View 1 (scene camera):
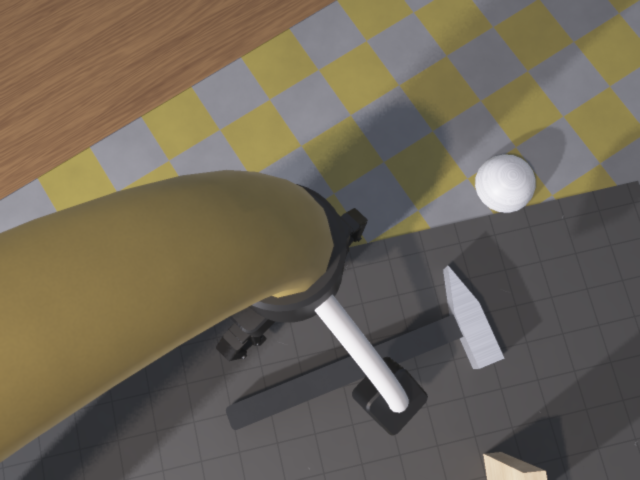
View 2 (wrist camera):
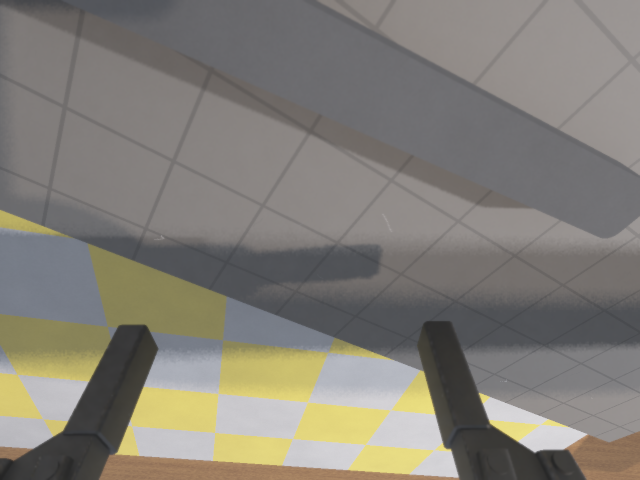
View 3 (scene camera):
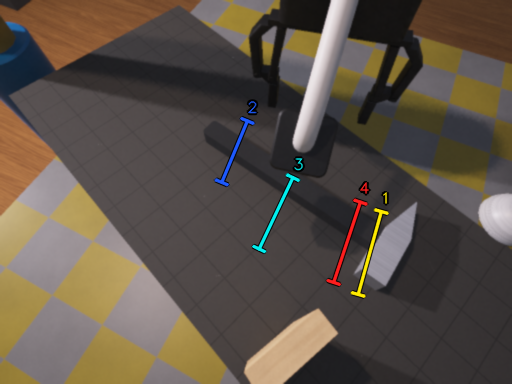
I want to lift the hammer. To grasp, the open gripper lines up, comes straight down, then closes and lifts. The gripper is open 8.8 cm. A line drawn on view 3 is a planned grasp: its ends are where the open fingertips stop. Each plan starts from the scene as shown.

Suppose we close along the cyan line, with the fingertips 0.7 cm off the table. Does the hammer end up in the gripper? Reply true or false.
false

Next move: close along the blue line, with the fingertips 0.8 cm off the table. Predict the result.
It swings in the fingers, since they grip too far from its center of mass.

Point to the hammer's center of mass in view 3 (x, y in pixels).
(372, 238)
